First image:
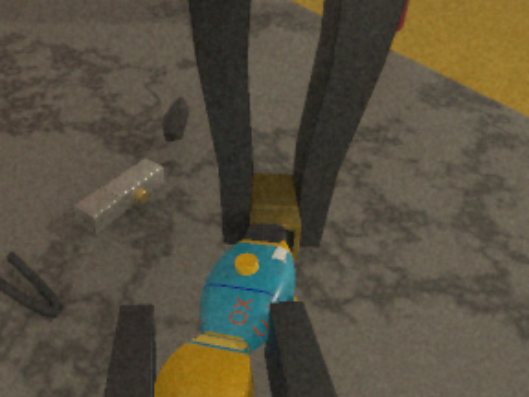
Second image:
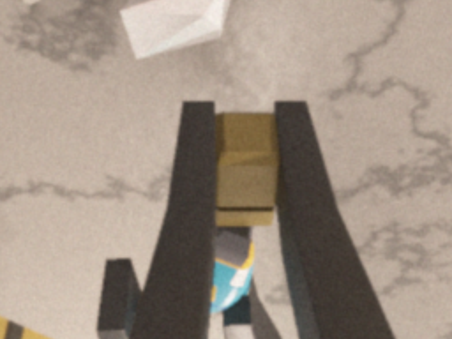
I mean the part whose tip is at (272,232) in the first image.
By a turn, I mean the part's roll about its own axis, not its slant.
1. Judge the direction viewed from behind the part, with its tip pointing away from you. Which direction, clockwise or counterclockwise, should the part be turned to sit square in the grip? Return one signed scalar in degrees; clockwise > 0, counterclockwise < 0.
+11
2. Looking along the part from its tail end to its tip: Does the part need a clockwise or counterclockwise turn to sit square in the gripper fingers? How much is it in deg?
11° clockwise
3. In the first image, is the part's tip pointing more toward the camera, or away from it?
away
